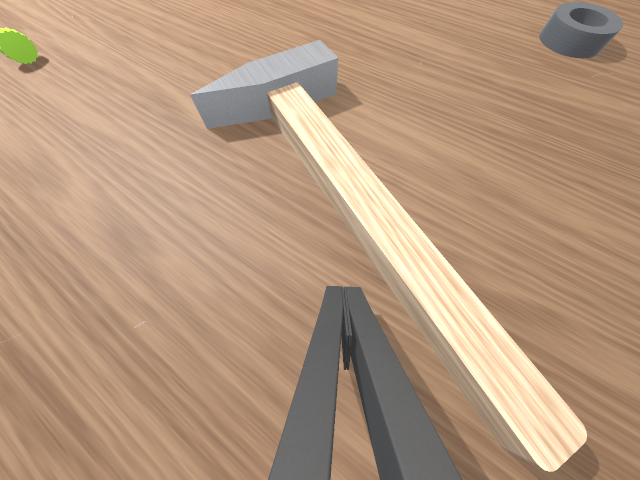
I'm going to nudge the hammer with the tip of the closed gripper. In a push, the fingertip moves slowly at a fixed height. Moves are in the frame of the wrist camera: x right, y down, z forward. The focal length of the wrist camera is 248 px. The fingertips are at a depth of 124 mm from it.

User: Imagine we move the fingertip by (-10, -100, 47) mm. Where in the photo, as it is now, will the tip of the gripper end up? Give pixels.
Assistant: (322, 138)

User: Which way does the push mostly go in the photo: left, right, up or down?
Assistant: up

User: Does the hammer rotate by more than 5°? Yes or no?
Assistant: Yes
